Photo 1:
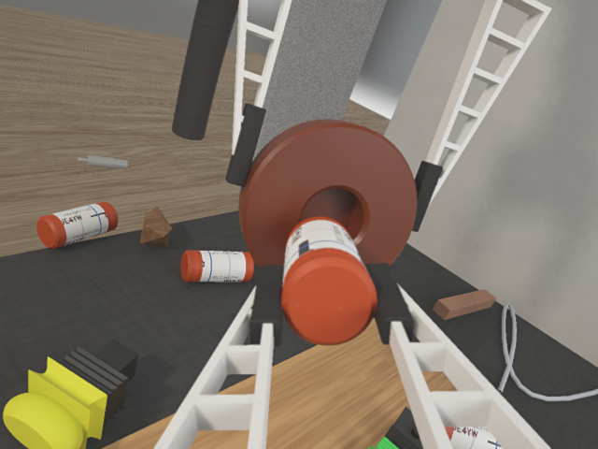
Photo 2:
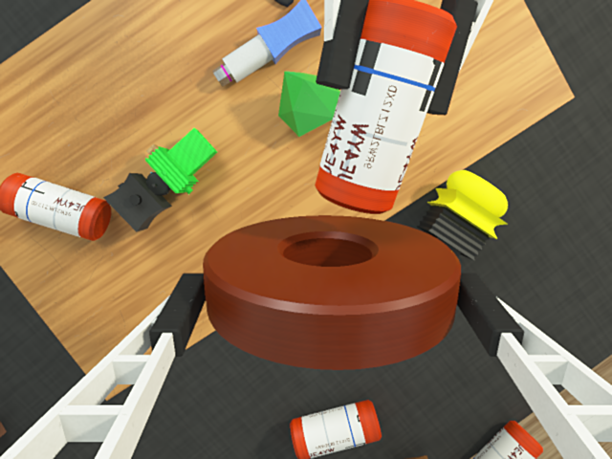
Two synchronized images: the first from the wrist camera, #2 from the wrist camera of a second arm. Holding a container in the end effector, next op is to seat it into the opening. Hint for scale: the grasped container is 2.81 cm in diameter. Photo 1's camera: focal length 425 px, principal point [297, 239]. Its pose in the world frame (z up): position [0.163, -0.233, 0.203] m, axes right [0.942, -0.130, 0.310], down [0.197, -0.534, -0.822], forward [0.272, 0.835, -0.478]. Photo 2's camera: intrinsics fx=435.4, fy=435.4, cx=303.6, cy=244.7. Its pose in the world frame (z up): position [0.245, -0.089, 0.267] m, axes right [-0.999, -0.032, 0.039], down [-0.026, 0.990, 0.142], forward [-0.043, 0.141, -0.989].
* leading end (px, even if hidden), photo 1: [319, 247]
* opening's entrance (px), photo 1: [334, 221]
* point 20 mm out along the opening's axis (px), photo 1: [349, 236]
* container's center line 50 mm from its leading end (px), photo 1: [327, 290]
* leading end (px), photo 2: [352, 200]
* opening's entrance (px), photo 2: [327, 247]
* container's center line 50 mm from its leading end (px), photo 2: [399, 48]
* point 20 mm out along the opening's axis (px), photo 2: [328, 189]
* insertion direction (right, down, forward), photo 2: [0.00, 0.94, 0.34]
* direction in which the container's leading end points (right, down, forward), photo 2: [-0.25, 0.89, 0.37]
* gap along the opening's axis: 13.8 mm
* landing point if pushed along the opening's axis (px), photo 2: [350, 237]
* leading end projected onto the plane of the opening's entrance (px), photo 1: [310, 236]

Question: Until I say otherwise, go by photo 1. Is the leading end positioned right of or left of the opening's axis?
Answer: left

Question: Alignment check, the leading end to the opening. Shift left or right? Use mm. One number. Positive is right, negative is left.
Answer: 11.3

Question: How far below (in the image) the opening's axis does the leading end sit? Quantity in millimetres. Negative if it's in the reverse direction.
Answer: 6.3

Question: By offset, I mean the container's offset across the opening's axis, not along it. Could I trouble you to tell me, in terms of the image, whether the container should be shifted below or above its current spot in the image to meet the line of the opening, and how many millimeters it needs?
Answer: Above, 6.3 mm

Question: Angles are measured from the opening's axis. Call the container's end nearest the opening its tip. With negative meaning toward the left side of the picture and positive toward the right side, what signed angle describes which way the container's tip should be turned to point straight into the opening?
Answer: -13°

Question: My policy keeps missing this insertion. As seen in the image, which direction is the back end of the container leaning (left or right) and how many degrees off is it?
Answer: Left, 13 degrees

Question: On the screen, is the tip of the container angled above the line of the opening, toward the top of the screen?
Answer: No

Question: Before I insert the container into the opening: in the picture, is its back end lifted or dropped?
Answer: Lifted
